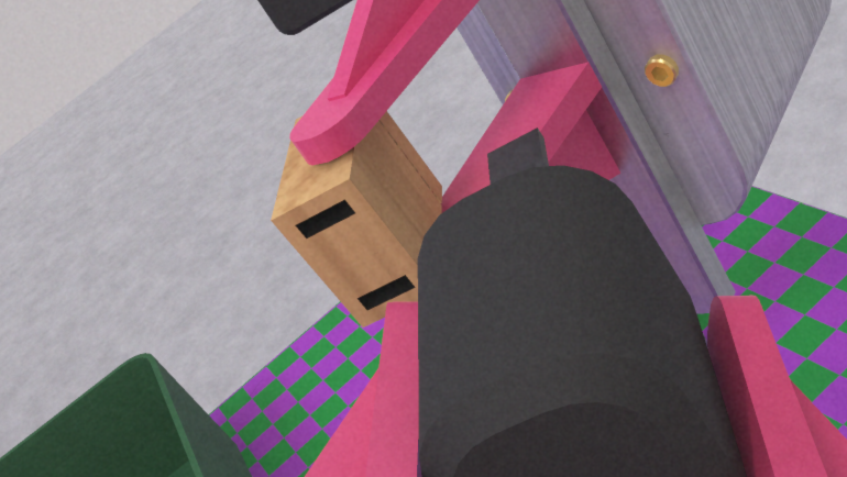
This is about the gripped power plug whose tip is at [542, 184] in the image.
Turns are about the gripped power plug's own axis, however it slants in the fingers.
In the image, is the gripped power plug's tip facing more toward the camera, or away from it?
Away
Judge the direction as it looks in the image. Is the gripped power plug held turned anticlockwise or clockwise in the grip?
Anticlockwise
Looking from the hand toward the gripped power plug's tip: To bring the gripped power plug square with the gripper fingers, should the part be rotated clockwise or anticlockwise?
Clockwise
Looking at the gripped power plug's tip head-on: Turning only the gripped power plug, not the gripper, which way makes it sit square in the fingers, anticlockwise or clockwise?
Anticlockwise
